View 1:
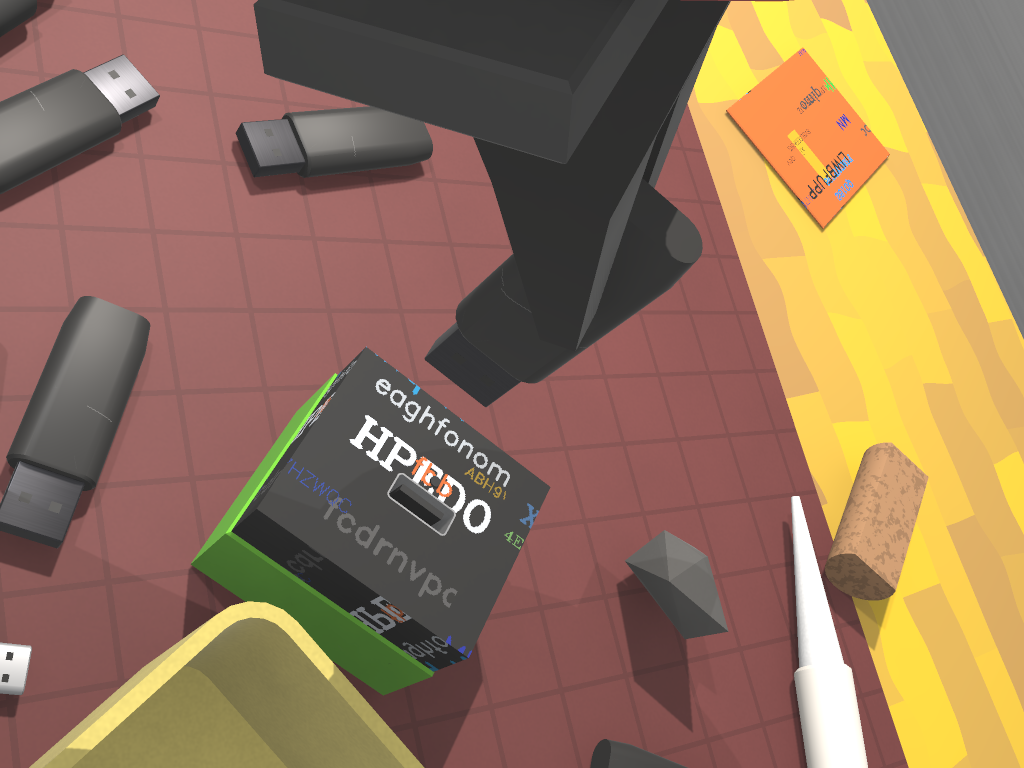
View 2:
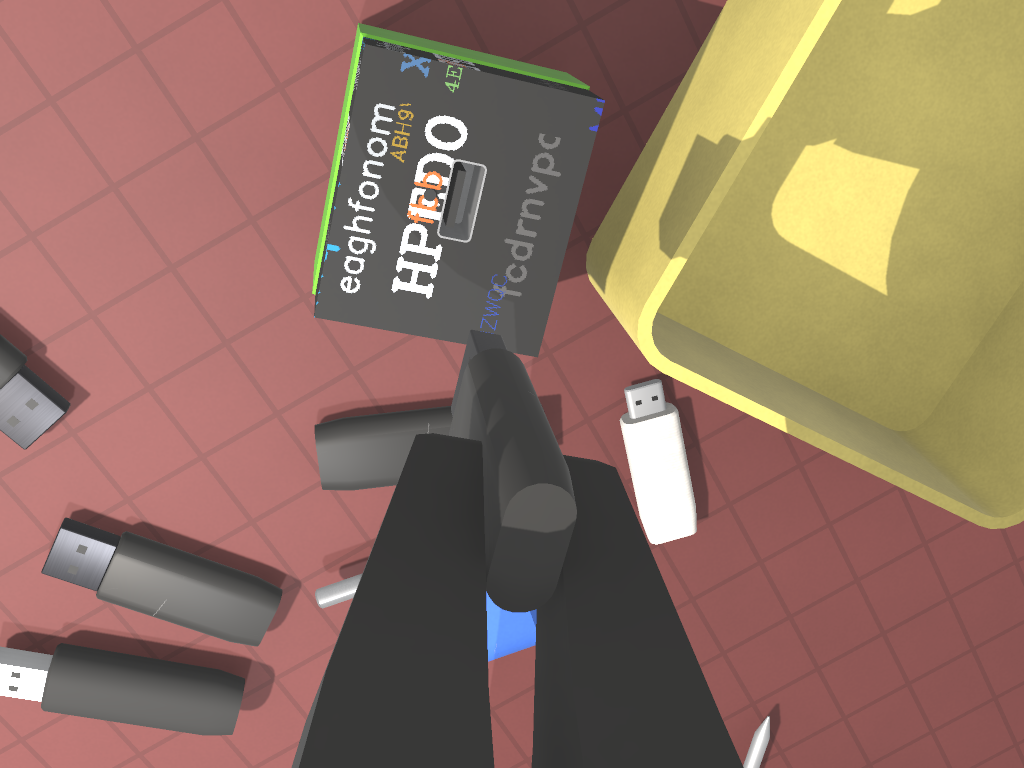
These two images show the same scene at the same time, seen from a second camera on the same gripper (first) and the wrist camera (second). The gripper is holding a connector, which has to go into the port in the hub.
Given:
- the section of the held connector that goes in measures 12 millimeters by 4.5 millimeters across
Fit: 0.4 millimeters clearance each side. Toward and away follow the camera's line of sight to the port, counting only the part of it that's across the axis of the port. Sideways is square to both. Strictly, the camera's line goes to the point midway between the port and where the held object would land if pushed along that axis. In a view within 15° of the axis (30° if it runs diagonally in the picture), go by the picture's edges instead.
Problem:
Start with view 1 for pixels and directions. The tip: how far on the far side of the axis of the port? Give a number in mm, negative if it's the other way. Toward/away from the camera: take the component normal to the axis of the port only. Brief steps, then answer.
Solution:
View 1: tip at [460, 374], port at [422, 504]
View 2: tip at [475, 372], port at [461, 201]
Let g be the gap along the axis, d the offset away from view 1's camera, and s the offset downward in view 1
s ≈ -13.5 mm
In view 1 it looks 15.4 mm out along the axis: 0.53 g + 0.85 d + 0.05 s = 15.4
In view 2 it looks 21.7 mm out along the axis: 0.24 g - 0.82 d - 0.52 s = 21.7
Solving: g = 40.2 mm, d = -6.1 mm
Answer: -6.1

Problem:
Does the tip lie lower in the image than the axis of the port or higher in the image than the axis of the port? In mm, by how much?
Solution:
higher, 13.5 mm

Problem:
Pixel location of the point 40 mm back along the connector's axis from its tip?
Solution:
[616, 248]

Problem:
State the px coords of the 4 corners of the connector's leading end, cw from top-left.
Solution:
[436, 339], [497, 387], [485, 408], [423, 359]

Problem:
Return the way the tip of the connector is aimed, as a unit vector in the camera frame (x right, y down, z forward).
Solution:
[-0.51, 0.38, 0.77]

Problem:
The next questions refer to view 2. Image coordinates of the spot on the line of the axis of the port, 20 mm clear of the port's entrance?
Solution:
[475, 231]

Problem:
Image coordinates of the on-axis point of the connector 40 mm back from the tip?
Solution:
[519, 510]

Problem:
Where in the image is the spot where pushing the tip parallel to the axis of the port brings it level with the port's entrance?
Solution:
[448, 286]

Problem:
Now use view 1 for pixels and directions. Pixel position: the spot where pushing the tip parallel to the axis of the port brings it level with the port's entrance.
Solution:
[354, 460]

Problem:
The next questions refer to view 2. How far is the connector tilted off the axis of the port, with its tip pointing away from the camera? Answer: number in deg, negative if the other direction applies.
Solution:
0
